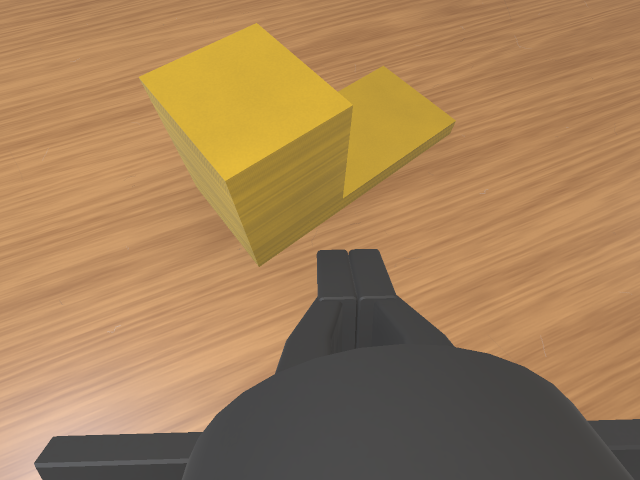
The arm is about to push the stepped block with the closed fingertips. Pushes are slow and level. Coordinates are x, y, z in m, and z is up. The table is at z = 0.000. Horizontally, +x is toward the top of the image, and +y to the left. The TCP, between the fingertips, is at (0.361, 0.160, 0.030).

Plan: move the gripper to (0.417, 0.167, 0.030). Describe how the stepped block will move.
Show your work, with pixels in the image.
The push goes from (347, 279) to (326, 160).
In the image, it goes mostly up.
The center of mass is at (283, 149).
The push's line passes right of the center of mass.
Pushing up, right of the center of mass, turns it counterclockwise.
Answer: It slides, and turns counterclockwise by about 15° (seen from above).

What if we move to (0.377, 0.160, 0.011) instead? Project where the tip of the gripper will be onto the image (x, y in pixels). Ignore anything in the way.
(342, 260)
